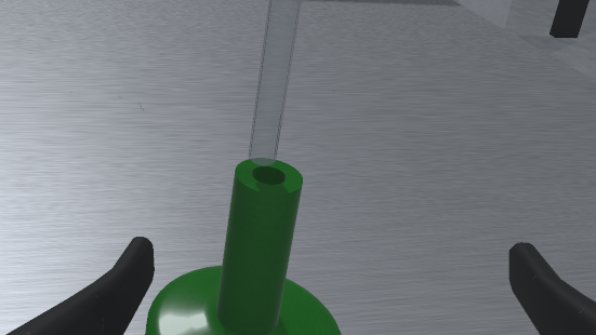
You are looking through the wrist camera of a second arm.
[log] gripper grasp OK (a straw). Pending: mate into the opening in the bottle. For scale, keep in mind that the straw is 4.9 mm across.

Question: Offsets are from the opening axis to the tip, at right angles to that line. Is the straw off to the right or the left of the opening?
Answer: It's off to the left.

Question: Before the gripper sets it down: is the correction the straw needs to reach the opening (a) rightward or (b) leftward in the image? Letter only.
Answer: a

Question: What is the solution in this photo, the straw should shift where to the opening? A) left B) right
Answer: B

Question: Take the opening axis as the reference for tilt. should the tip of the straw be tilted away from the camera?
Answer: no

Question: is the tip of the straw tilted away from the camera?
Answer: yes

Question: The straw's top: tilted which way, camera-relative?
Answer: Toward the camera.
